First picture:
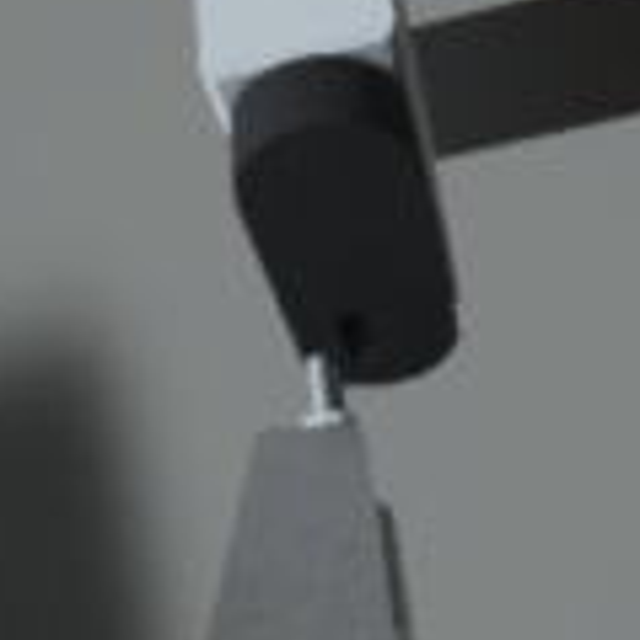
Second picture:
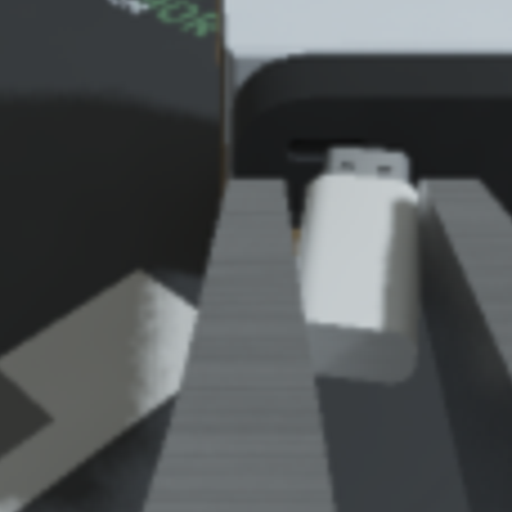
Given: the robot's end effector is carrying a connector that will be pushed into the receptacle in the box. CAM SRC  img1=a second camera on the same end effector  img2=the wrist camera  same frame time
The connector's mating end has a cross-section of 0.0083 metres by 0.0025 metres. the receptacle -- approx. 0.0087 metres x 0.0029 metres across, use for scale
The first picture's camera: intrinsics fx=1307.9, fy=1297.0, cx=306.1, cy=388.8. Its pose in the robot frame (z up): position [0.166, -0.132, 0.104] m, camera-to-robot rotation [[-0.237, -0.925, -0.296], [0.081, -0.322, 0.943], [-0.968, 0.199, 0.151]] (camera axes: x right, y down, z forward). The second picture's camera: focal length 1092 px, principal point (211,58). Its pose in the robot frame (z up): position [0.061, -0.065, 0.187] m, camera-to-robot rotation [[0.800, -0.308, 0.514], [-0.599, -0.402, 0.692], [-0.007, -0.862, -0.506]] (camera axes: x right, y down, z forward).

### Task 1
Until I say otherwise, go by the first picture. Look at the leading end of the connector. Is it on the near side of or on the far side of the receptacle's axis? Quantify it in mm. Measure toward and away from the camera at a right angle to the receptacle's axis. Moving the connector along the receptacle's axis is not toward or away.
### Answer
near side, 2.8 mm
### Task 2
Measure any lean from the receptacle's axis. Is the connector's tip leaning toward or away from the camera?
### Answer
It's leaning toward the camera.
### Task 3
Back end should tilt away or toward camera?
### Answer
toward
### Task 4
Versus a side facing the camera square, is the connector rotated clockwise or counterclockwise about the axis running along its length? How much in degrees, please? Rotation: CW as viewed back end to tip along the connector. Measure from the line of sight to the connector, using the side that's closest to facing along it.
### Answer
Unclear from this view: somewhere between 3 deg counterclockwise and 31 deg counterclockwise. I'd look again from closer, or from another side.
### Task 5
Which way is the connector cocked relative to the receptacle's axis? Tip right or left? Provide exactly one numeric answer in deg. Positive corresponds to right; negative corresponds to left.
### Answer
-1
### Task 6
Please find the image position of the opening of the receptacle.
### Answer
(355,337)
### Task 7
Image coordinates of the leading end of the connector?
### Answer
(325,371)
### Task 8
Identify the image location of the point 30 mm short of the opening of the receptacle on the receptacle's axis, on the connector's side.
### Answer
(386,584)
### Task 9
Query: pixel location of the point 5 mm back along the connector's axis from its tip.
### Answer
(331,414)
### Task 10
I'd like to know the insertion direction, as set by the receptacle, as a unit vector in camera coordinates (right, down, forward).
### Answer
[-0.08, -0.81, 0.58]
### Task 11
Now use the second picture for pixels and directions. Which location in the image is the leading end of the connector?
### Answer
(366,158)
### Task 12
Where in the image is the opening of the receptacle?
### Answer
(326,149)
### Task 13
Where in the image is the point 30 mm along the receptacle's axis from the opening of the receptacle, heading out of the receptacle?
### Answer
(359,357)
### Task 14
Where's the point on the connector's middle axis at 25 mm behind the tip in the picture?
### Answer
(352,335)
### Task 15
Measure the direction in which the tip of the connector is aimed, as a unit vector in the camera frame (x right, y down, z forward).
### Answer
[0.17, -0.50, 0.85]
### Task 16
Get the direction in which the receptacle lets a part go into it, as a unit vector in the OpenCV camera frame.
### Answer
[0.00, -0.51, 0.86]
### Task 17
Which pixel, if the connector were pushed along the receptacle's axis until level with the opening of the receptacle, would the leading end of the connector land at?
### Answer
(359,124)
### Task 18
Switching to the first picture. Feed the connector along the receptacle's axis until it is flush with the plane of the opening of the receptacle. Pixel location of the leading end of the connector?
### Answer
(320,326)
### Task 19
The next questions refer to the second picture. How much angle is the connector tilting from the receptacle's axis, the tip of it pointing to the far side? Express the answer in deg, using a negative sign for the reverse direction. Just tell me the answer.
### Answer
+2
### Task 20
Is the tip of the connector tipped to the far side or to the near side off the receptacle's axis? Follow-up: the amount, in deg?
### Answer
far side, 2 deg
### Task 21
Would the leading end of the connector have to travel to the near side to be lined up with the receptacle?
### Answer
no
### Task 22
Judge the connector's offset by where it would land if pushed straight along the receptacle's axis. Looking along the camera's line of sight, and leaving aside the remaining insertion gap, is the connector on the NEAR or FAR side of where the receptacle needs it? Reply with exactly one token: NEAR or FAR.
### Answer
NEAR
